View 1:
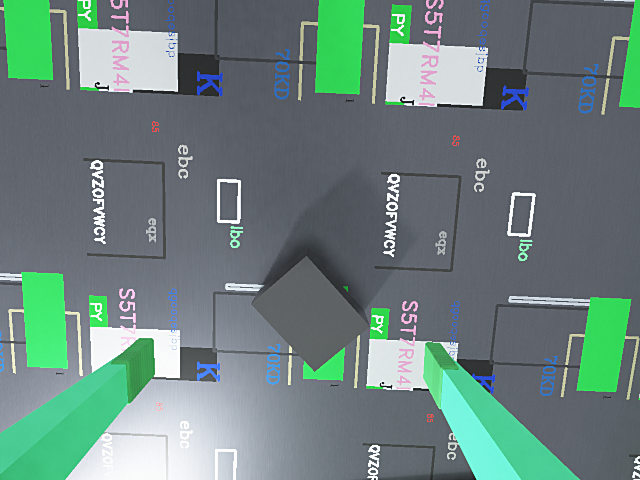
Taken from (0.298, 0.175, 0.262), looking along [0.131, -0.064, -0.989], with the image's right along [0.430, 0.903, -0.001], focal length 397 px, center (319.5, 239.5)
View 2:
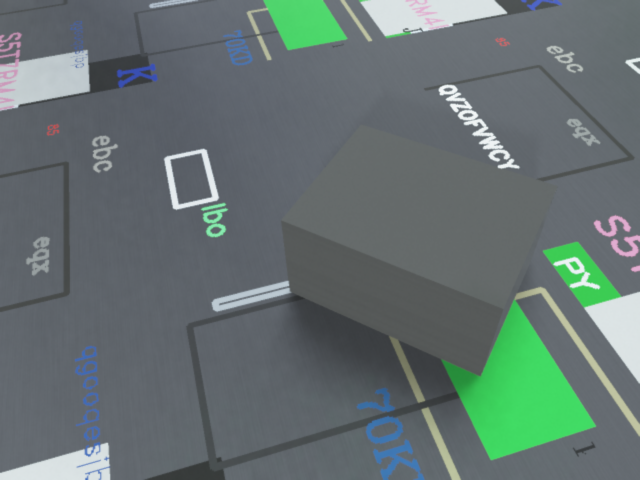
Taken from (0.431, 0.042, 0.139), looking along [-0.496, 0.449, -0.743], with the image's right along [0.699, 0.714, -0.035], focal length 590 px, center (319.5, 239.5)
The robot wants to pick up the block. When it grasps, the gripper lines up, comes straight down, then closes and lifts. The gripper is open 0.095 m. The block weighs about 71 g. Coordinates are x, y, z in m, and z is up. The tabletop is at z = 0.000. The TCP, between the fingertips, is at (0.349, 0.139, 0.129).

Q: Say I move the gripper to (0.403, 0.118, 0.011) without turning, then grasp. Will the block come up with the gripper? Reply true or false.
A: false

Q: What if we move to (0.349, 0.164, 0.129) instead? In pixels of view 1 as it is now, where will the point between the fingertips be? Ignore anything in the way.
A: (353, 329)

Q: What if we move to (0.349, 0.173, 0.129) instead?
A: (378, 318)

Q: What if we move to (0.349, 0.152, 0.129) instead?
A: (322, 343)

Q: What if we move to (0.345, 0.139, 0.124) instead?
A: (285, 343)

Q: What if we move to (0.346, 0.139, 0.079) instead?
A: (294, 306)

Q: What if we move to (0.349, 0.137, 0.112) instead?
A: (288, 341)

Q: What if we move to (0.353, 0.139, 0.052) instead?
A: (303, 301)

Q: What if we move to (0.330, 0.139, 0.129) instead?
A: (264, 309)
